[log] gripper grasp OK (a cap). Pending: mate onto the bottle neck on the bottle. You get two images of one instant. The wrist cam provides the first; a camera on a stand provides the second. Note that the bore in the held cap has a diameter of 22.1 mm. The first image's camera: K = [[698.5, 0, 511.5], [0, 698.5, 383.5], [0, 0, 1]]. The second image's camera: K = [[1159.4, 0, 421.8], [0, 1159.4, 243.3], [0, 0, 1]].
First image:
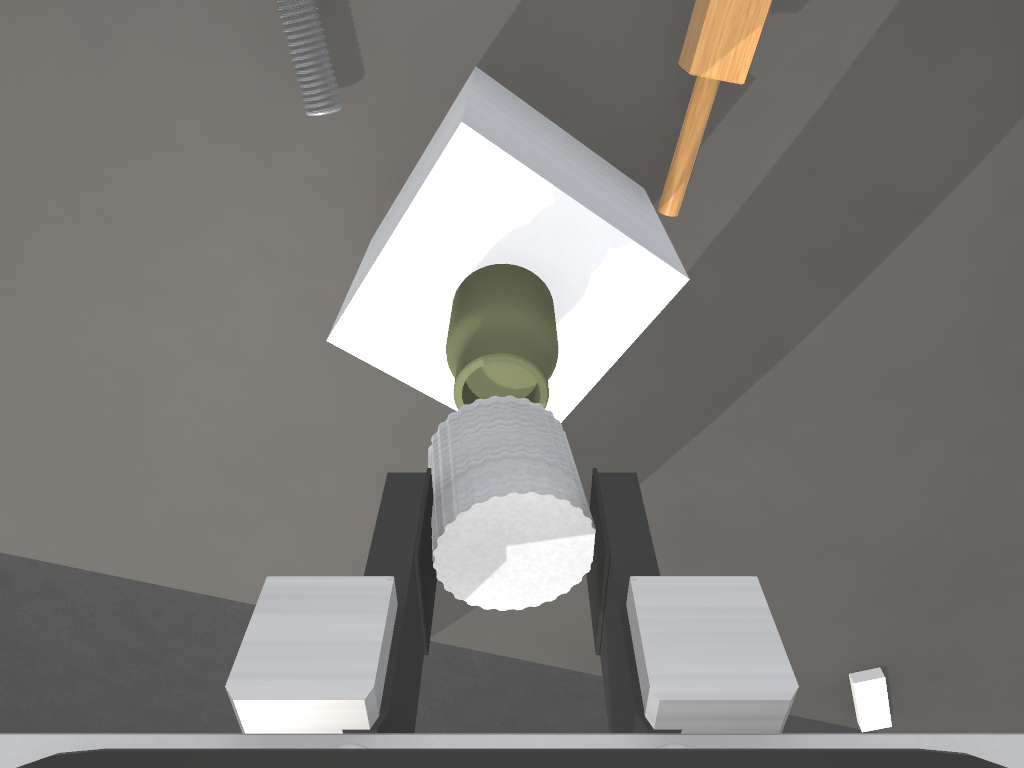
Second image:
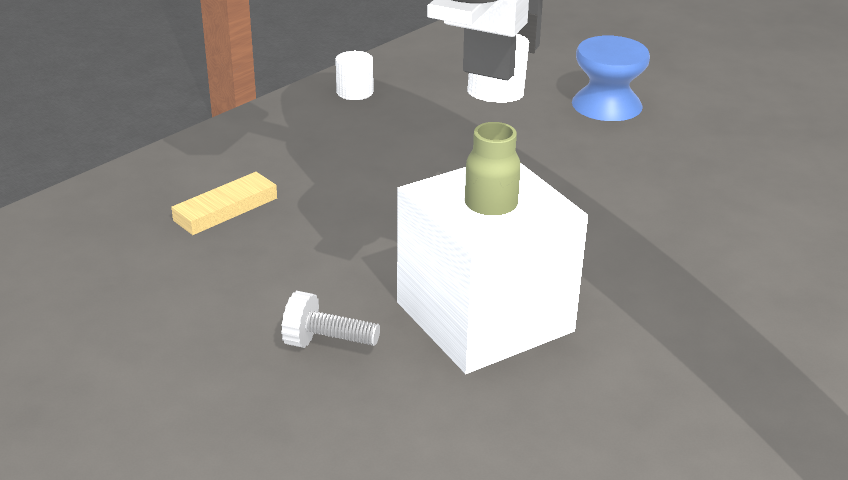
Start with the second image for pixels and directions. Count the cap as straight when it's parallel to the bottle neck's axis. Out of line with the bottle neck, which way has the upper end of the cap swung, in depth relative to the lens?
Away from the lens

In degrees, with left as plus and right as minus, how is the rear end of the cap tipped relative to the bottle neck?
-2°

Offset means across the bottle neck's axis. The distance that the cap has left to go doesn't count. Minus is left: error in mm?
-1.0 mm
